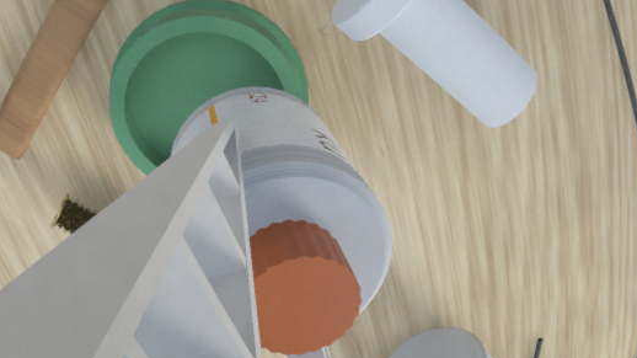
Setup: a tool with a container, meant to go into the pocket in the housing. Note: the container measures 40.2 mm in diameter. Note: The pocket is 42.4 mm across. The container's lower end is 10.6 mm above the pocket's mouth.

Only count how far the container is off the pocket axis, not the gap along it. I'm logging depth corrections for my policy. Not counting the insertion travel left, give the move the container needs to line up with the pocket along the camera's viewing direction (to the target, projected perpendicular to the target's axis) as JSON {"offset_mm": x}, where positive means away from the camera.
{"offset_mm": -7.2}

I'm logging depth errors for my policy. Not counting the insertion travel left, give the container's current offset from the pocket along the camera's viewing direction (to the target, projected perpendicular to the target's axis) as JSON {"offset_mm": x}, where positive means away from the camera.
{"offset_mm": 7.2}

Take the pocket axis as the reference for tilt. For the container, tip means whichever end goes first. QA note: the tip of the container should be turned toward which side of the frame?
Right

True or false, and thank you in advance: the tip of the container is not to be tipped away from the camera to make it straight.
True
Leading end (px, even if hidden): x=251, y=162
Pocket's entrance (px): x=204, y=111
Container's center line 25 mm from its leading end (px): x=267, y=208
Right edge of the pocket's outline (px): x=286, y=123
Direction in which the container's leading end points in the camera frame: [-0.17, -0.27, 0.95]
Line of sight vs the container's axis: 24°
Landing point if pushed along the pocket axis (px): x=252, y=144
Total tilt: 10°
